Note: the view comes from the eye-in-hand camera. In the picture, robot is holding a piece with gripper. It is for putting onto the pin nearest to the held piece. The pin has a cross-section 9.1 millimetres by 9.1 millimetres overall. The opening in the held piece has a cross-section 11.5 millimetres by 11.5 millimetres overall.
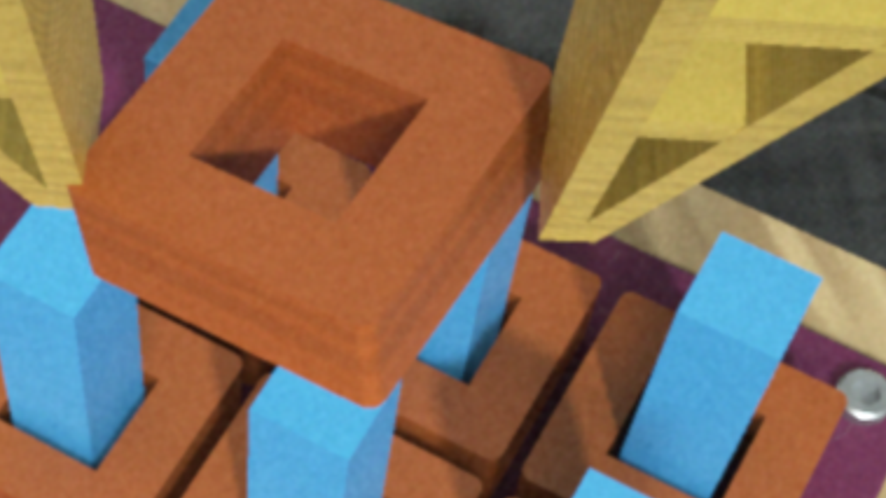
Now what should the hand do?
Tilt the piece's top 7° right and 3° towards the camera, pivoting on its bottom. Twist it 3° counterclockwise, as seen from its top. Shift the piece 1.6 mm right. Then slide it straight on.
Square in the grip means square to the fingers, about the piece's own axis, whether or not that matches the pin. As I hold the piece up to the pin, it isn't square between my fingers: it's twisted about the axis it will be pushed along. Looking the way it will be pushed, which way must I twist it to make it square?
Counterclockwise
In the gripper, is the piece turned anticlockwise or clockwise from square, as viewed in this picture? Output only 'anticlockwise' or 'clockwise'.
clockwise
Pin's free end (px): (326, 391)
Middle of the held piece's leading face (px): (319, 218)
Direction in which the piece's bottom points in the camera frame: [0.12, 0.52, 0.85]
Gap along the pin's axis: 25.2 mm
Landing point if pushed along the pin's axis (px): (306, 391)
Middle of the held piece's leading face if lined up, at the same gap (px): (343, 218)
